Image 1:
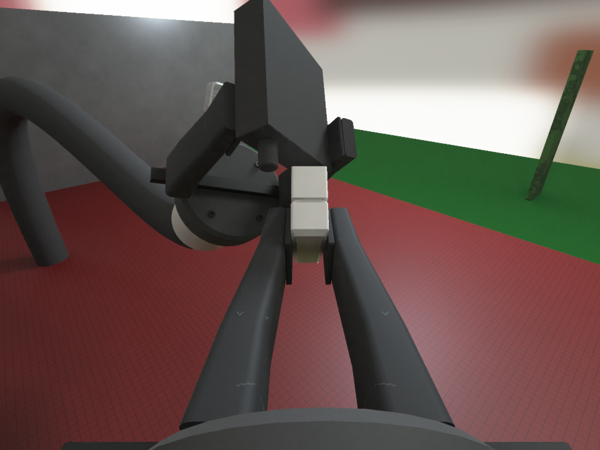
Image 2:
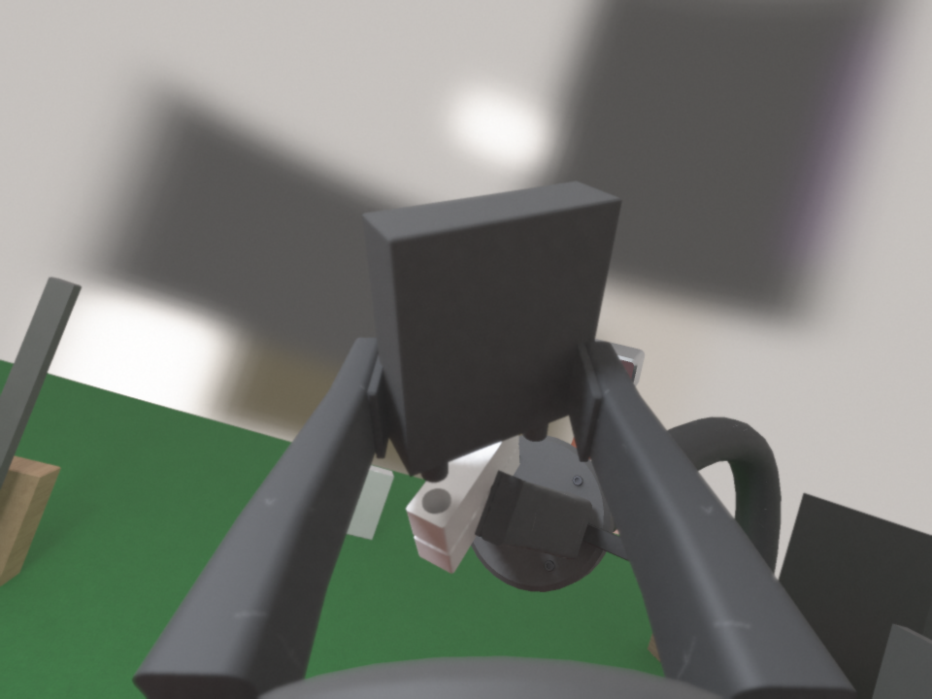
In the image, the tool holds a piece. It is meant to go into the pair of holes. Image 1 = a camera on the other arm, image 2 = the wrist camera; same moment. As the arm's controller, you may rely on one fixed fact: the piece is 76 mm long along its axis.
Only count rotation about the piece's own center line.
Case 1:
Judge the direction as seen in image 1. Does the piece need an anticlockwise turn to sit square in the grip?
yes

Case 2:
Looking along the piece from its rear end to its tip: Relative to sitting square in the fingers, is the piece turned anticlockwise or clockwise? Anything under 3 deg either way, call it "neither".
anticlockwise
